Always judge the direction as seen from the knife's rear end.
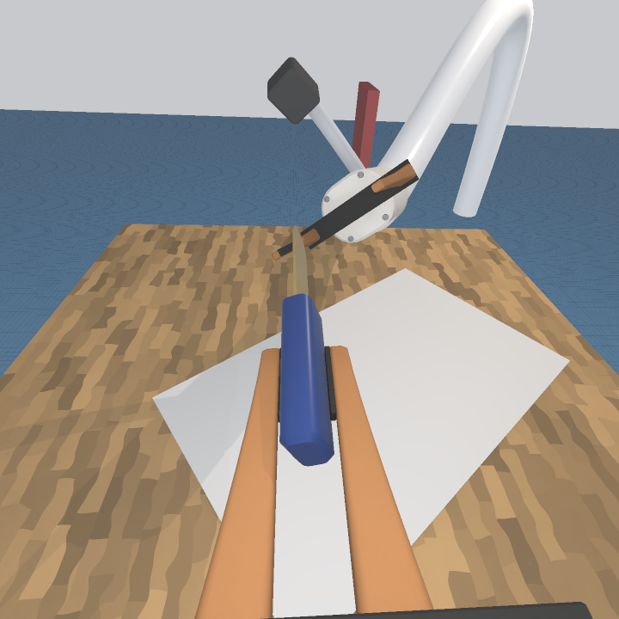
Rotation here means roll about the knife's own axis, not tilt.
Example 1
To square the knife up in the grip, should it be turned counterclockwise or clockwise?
Clockwise
